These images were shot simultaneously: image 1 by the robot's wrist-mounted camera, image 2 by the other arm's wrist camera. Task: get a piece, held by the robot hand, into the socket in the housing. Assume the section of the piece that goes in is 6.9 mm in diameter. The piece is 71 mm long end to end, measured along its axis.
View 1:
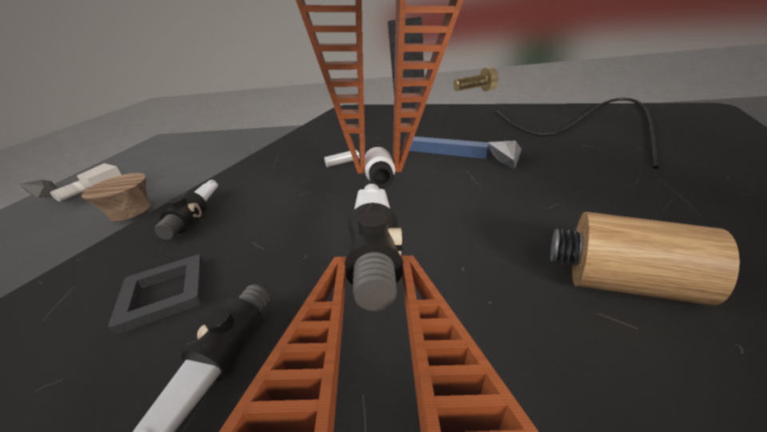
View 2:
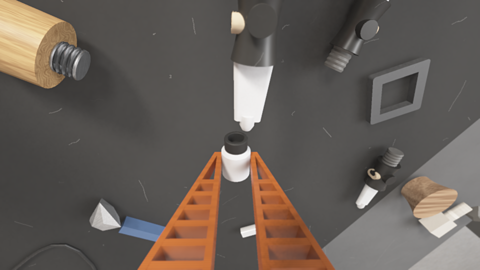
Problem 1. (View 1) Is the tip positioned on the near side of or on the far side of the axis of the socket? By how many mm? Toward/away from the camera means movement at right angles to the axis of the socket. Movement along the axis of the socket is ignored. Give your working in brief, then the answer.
View 1: tip at [371, 188], socket at [381, 177]
View 2: tip at [246, 128], socket at [236, 137]
Let g be the gap along the axis, d the offset away from view 1's camera, and s the offset to the right in view 1
s ≈ -5.7 mm
In view 1 it looks 3.9 mm out along the axis: 0.4 g + 0.92 d + 0.04 s = 3.9
In view 2 it looks 4.3 mm out along the axis: 0.82 g + 0.57 d - 0.11 s = 4.3
Solving: g = 1.9 mm, d = 3.6 mm
=> far side, 3.6 mm

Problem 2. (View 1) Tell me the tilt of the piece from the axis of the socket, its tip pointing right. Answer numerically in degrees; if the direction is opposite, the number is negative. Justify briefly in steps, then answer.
Tip at [371, 188]
50 mm back along its center line: [373, 251]
If it were straight, that would be at [382, 251]
The difference has a component of 9.0 px left
At about 3.02 px/mm, that's 9.0 / 3.02 = 3.0 mm
Its back end leans asin(3.0 / 50) = 3° that way, so its tip points right
=> 3
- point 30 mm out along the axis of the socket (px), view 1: [389, 207]
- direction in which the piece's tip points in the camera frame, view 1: [-0.04, -0.49, 0.87]
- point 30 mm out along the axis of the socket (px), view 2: [236, 74]
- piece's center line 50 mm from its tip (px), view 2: [259, 7]
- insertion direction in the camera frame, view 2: [-0.01, 0.82, 0.57]
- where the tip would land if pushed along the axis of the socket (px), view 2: [246, 132]
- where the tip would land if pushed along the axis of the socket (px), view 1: [371, 186]
